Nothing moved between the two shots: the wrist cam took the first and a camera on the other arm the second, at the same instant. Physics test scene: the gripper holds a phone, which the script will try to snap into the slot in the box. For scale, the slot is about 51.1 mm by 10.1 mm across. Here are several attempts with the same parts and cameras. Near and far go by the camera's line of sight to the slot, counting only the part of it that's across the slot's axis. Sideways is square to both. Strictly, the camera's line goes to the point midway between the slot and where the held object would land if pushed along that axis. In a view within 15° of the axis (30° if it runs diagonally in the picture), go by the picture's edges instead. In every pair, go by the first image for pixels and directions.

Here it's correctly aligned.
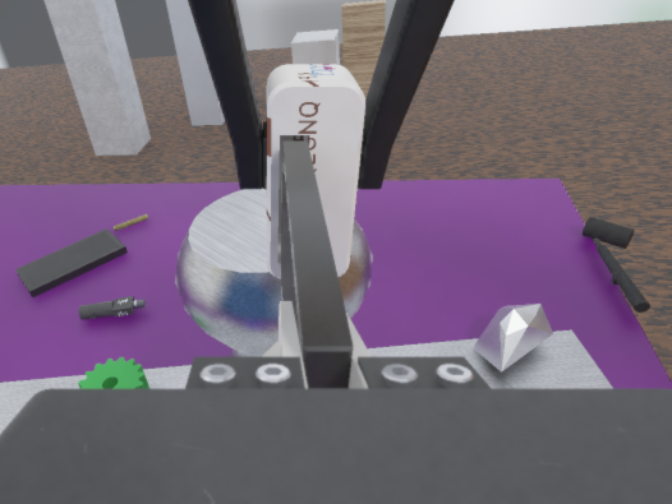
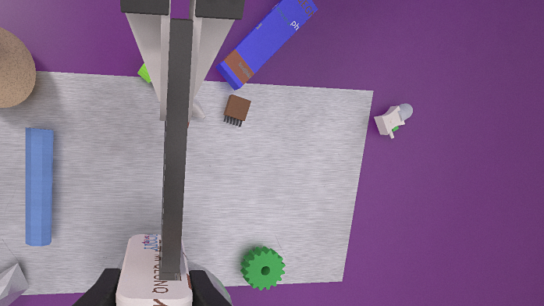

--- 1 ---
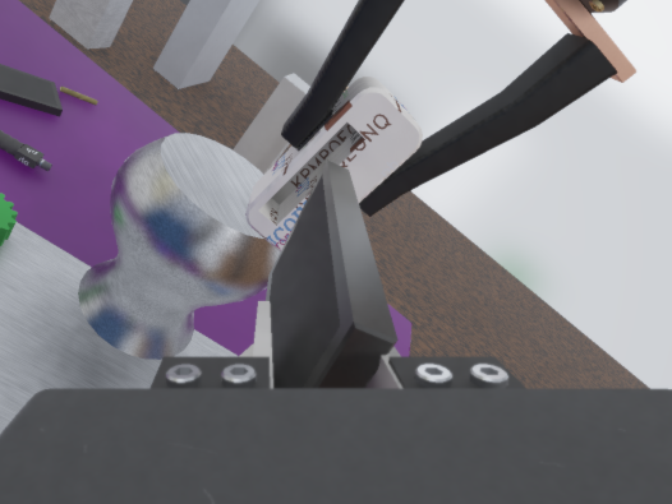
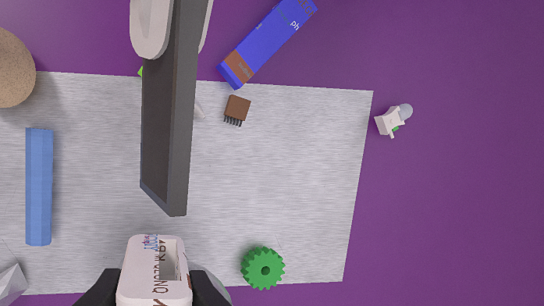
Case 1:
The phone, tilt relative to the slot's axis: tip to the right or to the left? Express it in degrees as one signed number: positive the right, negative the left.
-1
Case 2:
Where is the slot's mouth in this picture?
(309, 176)
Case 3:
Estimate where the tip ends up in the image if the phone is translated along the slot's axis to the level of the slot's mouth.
(307, 196)

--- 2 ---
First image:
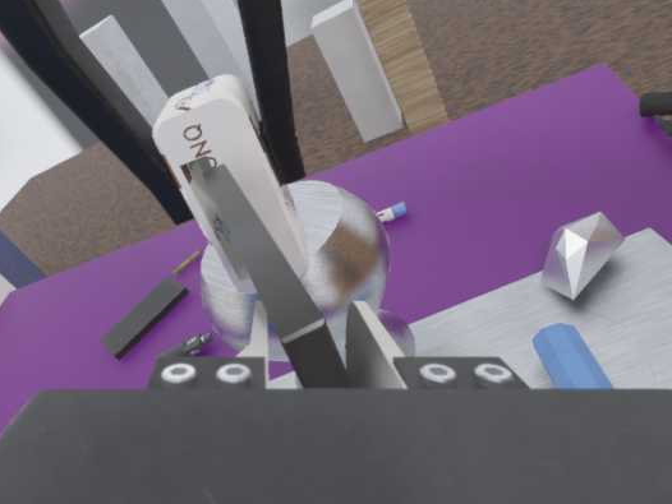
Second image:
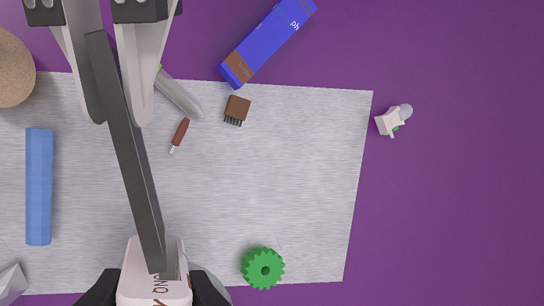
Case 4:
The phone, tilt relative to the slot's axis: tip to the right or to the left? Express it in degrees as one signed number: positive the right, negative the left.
-13
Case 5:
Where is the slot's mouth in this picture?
(224, 222)
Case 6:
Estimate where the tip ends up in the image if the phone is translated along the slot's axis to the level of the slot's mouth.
(241, 226)

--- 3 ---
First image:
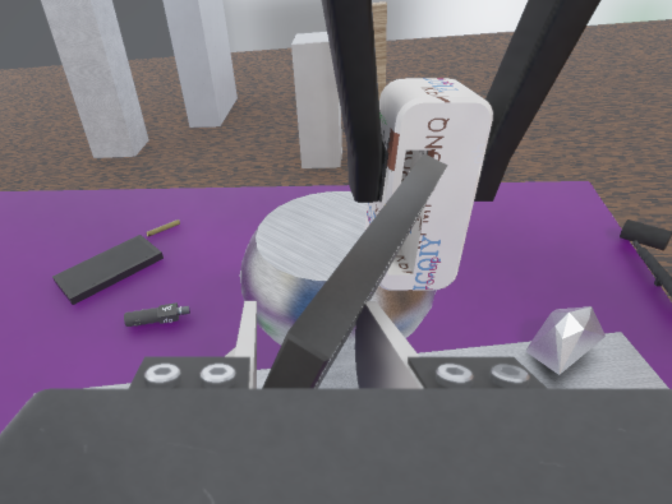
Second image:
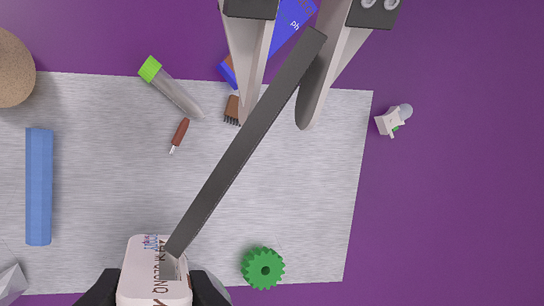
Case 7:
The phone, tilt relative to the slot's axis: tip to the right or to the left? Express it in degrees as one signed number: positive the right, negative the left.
24
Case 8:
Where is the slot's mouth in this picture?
(409, 216)
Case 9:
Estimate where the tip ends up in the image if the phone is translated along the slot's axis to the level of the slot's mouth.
(395, 206)
